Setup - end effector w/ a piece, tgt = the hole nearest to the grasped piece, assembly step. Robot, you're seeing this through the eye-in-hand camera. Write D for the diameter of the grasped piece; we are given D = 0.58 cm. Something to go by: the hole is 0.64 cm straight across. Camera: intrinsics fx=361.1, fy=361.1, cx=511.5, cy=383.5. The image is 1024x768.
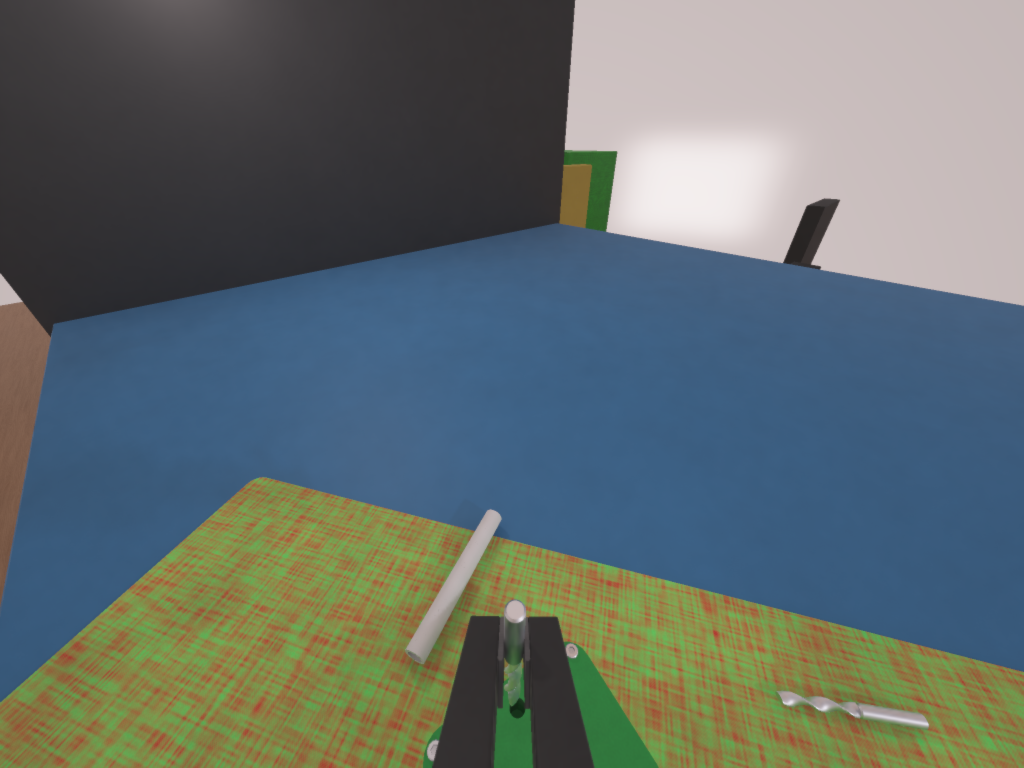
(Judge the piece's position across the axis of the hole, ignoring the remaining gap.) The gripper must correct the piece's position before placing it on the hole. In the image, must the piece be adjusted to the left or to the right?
To the right
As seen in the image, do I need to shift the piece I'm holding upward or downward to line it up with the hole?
upward
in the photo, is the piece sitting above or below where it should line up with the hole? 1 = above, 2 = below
2
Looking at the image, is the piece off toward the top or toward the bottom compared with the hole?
It's off toward the bottom of the image.
